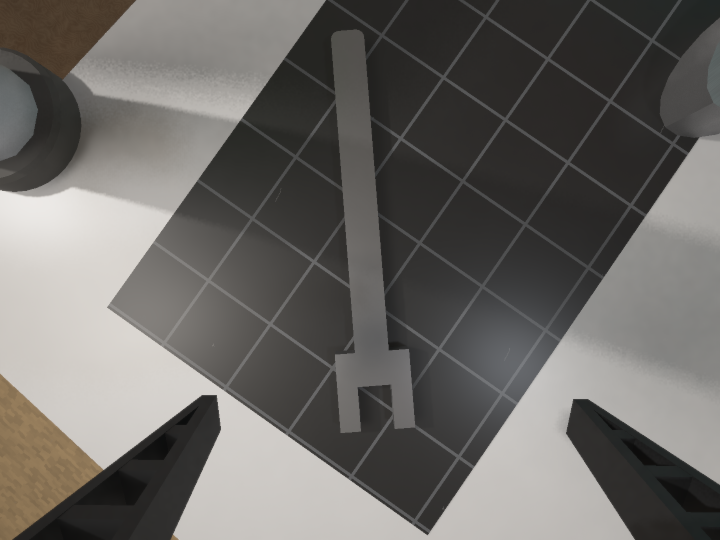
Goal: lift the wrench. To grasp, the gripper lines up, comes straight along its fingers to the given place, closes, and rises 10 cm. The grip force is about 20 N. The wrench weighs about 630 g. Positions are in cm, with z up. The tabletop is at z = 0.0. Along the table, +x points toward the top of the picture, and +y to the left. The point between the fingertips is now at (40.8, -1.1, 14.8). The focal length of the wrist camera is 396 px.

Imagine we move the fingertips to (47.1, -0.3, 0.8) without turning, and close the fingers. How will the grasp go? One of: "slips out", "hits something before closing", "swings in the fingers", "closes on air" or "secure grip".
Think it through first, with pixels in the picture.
Open fingertips: (284, 243) and (443, 245)
Their height above the table: 0.8 cm
Way in: clear.
The fingers overlap it by 0.7 cm from their tips.
Width at the pads: 2.2 cm
Once gripped, the pads press on it about 5° from head-on.
Weight: about 630 g
Center of mass: (363, 246)
The pads can hold that.
Answer: secure grip
